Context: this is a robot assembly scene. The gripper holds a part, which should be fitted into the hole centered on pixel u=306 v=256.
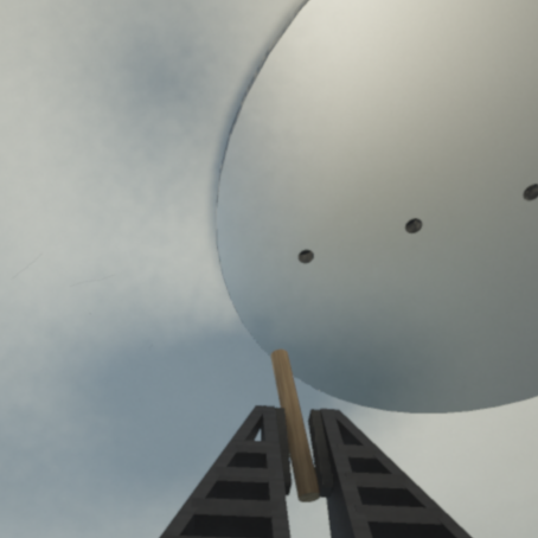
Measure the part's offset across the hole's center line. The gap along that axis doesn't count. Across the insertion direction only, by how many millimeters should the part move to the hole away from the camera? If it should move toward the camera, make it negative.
-12 mm

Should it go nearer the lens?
Yes

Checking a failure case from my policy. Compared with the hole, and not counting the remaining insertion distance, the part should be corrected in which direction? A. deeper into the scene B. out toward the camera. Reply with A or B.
B

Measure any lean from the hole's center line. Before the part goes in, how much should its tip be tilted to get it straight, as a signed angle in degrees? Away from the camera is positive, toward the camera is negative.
+8°

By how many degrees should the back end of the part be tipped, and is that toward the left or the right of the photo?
4°, toward the left.

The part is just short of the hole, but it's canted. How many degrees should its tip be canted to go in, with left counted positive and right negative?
-4°

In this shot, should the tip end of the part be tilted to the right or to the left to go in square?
It should be tilted to the right.

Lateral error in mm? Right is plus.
-12 mm
